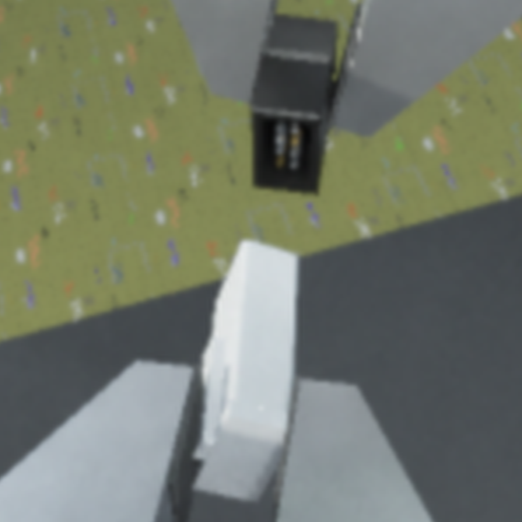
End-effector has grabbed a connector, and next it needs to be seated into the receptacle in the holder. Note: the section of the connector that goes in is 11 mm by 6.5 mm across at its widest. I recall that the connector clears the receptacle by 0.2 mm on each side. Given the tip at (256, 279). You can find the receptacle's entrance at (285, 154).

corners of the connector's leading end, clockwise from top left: (244, 237), (298, 254), (267, 318), (216, 303)
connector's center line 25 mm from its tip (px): (244, 441)
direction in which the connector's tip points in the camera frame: [-0.04, -0.77, 0.64]
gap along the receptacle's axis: 29 mm
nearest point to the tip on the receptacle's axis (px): (255, 307)
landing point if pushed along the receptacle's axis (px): (287, 125)
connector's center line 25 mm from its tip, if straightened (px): (221, 451)

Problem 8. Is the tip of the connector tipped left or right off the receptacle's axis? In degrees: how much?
left, 5°

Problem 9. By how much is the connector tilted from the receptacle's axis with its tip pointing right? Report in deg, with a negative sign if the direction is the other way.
-5

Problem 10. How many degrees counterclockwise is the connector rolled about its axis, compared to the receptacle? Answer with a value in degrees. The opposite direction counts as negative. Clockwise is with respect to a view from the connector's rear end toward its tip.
-19

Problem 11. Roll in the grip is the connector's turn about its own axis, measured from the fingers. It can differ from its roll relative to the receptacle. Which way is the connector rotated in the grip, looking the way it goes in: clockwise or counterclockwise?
clockwise

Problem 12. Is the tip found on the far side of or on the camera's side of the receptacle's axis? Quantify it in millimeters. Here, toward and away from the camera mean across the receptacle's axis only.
camera's side, 5 mm

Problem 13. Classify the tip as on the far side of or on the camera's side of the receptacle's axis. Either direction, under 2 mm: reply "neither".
camera's side

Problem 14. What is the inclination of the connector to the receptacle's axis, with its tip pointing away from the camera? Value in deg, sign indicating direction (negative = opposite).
+5
